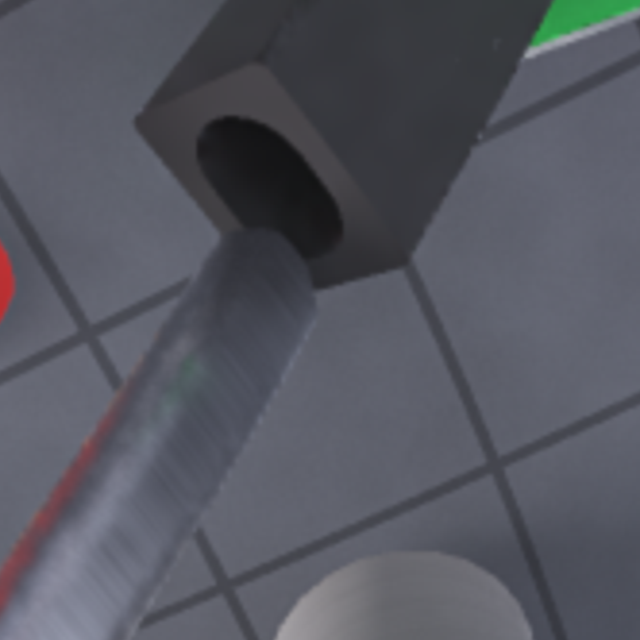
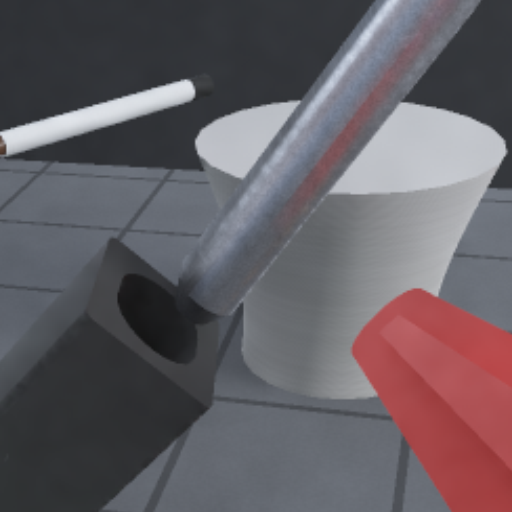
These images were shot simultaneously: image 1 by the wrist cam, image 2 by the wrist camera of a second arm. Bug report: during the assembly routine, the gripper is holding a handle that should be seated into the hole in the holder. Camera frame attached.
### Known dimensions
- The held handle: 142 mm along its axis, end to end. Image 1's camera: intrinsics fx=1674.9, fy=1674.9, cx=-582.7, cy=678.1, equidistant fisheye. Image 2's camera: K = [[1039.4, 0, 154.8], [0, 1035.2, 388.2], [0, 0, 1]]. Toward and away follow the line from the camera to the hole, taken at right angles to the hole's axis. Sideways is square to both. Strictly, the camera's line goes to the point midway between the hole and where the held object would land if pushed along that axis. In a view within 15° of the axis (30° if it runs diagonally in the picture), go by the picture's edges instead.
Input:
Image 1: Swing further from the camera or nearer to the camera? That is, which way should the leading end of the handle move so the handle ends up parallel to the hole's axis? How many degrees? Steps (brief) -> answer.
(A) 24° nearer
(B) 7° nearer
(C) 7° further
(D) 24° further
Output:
If it were straight, the handle would be seen about 51° from end-on
It's seen about 44° from end-on
Its back end leans 51 - 44 = 7° nearer to the camera, so its leading end points further from the camera
Final answer: B

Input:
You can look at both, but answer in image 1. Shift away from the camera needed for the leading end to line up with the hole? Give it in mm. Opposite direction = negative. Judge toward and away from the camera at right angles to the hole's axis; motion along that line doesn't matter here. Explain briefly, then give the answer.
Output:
Image 1: leading end at (278, 260), hole at (269, 189)
Image 2: leading end at (191, 307), hole at (158, 317)
Let g be the gap along the axis, d the offset away from image 1's camera, and s the offset to the right in image 1
s ≈ 4.7 mm
In image 1 it looks 5.3 mm out along the axis: 0.75 g + 0.66 d - 0.01 s = 5.3
In image 2 it looks 2.3 mm across the axis (right is positive): 0.77 d - 0.64 s = 2.3
Solving: g = 1.1 mm, d = 6.9 mm
Final answer: -6.9

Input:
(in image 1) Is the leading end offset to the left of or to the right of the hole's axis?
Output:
Right
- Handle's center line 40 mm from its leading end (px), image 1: (111, 531)
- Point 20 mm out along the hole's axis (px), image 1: (177, 321)
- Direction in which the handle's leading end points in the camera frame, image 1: [0.63, -0.72, 0.29]
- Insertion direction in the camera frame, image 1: [0.65, -0.74, 0.17]
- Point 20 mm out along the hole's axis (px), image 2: (261, 212)
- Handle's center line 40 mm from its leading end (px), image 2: (374, 68)
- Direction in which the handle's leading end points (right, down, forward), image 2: [-0.53, 0.68, 0.50]
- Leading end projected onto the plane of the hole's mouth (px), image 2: (186, 312)
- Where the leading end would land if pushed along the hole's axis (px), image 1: (283, 253)

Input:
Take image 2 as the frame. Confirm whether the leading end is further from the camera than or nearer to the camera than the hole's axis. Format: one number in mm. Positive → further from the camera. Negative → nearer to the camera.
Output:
8.0

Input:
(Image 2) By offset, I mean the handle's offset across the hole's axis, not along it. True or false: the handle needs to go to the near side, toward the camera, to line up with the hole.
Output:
True
